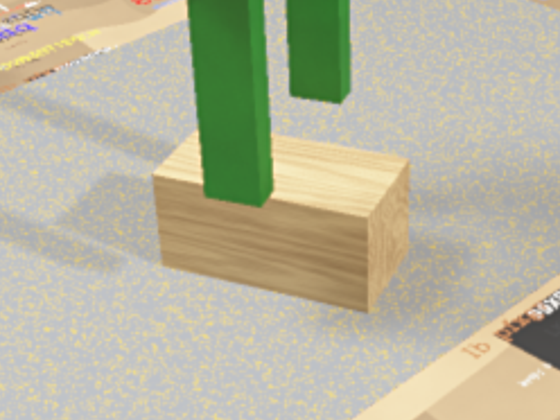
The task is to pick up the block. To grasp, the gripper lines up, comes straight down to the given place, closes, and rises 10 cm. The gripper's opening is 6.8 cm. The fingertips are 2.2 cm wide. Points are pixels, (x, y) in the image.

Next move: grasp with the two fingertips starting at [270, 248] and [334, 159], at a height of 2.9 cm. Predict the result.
It's held firmly, and lifts cleanly.
